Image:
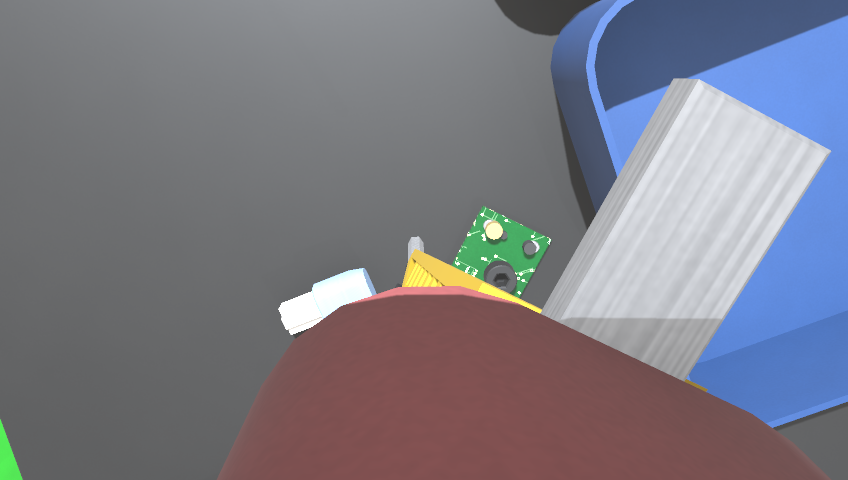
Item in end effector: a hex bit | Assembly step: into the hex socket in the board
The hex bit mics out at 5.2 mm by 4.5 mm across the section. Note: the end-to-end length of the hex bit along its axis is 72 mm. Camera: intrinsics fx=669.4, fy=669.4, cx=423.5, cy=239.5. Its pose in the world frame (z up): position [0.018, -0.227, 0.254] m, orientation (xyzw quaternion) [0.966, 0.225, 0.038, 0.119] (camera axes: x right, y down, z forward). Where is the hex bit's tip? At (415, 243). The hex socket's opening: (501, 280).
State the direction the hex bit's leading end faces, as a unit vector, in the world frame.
[0.00, 0.00, -1.00]

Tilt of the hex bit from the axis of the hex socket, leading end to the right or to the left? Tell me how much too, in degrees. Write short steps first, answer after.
Leading end at (415, 243)
10 mm back along its center line: (415, 250)
If it were straight, that would be at (415, 250)
The difference has a component of 0.0 px to the left
At about 3.1 px/mm, that's 0.0 / 3.1 = 0.0 mm
Its rear end leans asin(0.0 / 10) = 0° that way
Final answer: 0°

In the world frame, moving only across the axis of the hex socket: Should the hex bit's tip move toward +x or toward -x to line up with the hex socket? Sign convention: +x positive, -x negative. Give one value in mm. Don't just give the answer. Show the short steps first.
Move to the right ≈ 26.2 mm, along [0.75, 0.66, 0.00]
Move away from the viewer ≈ 29.5 mm, along [0.66, -0.75, 0.00]
x: 26.2 × 0.75 + 29.5 × 0.66 = 39.1 mm
Final answer: 39.1

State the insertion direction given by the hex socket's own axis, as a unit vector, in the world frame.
[0.00, 0.00, -1.00]

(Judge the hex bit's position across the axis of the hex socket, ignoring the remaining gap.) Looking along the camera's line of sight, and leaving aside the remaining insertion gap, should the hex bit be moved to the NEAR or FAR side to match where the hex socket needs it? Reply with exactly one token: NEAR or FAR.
FAR

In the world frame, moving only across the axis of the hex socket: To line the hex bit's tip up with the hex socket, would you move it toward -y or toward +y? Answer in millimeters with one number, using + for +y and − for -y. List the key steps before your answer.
Move to the right ≈ 26.2 mm, along [0.75, 0.66, 0.00]
Move away from the viewer ≈ 29.5 mm, along [0.66, -0.75, 0.00]
y: 26.2 × 0.66 + 29.5 × -0.75 = -4.8 mm
Final answer: -4.8
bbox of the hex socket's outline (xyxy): [494, 274, 508, 287]
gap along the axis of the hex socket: 25.5 mm
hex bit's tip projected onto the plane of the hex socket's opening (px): (415, 225)
